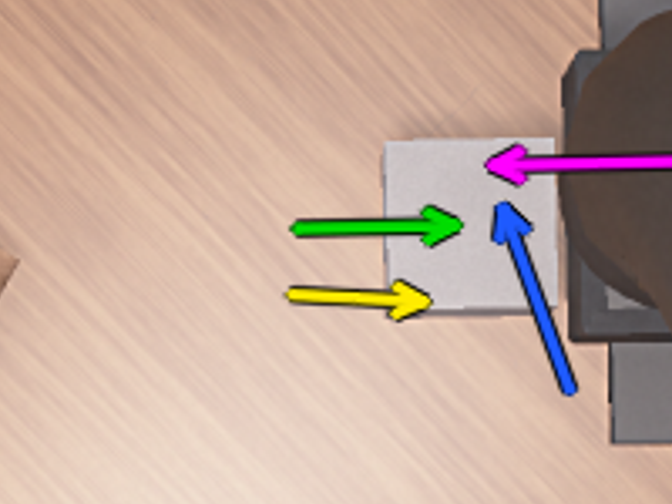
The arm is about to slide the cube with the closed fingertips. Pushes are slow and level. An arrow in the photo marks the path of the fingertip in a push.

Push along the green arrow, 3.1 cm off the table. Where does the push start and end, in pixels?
From [297, 228] to [454, 225]

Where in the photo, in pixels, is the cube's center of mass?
[467, 230]

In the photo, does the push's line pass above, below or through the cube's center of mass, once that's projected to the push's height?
Through it

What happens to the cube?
It slides along with almost no turn.
